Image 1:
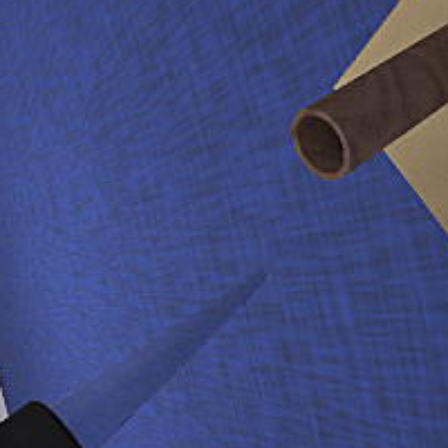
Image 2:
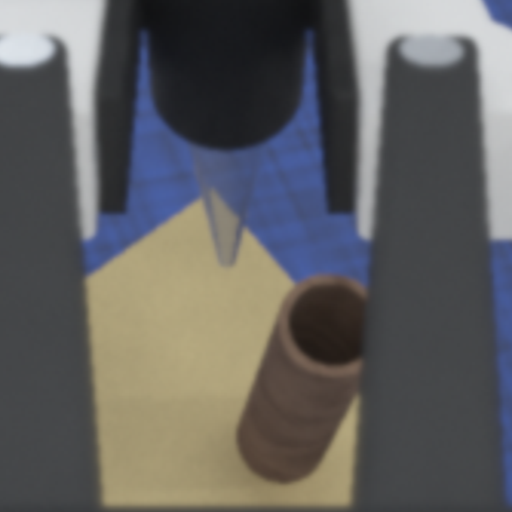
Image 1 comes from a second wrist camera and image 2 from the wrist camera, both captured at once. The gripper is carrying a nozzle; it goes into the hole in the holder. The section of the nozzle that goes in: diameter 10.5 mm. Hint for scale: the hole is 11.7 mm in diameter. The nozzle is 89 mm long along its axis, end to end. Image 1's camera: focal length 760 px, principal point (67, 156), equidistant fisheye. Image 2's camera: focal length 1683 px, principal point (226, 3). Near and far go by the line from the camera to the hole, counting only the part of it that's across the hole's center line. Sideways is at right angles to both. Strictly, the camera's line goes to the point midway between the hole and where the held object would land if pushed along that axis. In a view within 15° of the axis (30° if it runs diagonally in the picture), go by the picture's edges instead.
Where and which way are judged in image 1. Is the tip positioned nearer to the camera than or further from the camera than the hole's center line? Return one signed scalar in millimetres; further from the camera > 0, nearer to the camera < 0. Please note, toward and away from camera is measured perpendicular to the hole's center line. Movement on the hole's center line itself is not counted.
8.6
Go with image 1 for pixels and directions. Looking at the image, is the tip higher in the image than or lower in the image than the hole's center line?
Lower
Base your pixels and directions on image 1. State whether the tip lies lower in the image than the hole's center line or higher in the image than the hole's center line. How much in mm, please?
Lower, 13.8 mm
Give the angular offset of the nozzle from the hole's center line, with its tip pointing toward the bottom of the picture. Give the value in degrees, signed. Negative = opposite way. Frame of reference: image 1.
-6
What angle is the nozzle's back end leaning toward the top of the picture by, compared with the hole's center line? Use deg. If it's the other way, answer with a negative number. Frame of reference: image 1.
-6
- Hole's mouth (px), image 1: (319, 144)
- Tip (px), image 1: (263, 274)
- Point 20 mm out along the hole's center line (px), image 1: (241, 193)
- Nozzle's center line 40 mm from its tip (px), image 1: (88, 416)
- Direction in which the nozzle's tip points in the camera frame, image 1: [0.78, -0.51, 0.36]
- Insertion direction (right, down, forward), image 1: [0.83, -0.42, 0.38]
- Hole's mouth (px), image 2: (331, 324)
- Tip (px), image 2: (226, 260)
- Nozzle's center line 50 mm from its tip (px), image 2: (226, 60)
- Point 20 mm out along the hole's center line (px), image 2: (358, 264)
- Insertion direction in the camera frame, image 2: [-0.11, 0.53, 0.84]
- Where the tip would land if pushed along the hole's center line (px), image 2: (210, 320)
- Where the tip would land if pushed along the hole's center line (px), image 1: (336, 222)
